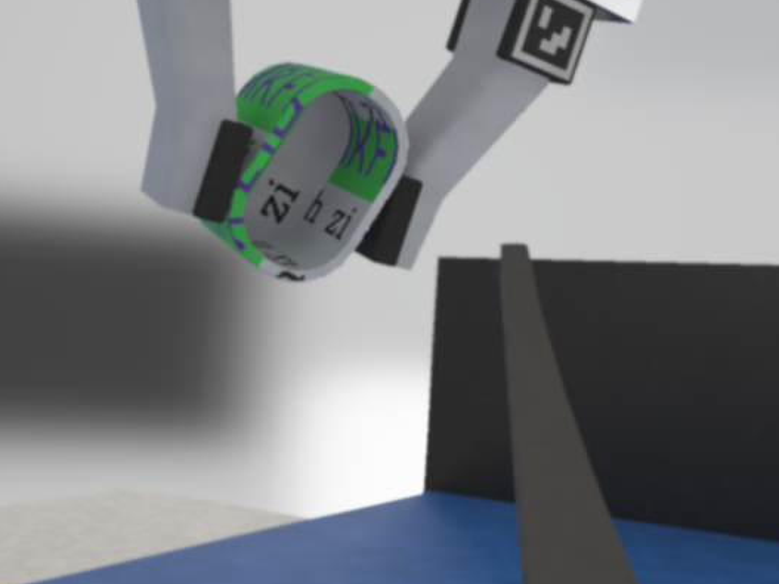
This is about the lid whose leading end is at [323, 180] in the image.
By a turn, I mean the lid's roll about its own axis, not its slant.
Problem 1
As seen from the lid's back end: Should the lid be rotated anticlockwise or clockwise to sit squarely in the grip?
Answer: clockwise

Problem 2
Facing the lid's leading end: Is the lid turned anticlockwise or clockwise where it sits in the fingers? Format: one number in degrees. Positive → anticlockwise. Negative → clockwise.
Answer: -16

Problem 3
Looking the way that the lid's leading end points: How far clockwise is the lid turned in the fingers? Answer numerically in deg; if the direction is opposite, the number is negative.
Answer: -16
